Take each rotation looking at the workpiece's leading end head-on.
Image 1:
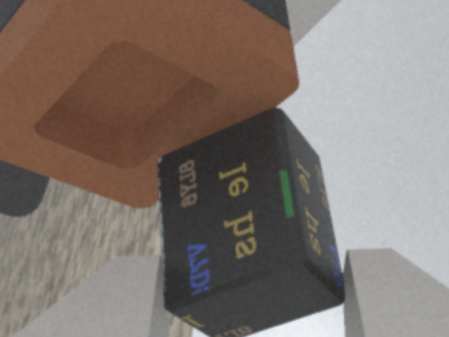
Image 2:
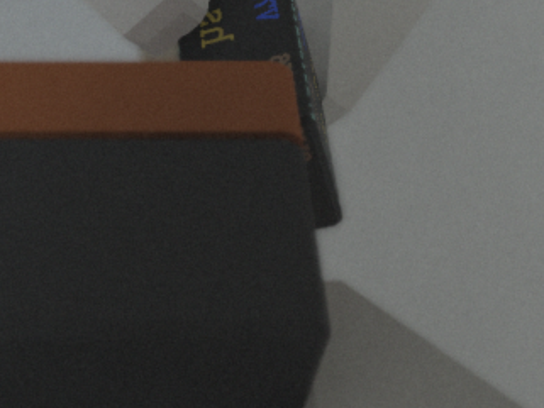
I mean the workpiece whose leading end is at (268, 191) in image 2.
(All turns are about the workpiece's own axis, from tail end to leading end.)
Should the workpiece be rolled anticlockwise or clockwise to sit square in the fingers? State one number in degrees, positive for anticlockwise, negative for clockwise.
+27
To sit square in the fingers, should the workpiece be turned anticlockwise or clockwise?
Anticlockwise
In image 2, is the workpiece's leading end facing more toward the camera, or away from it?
Toward
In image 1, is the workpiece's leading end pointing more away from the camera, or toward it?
Away
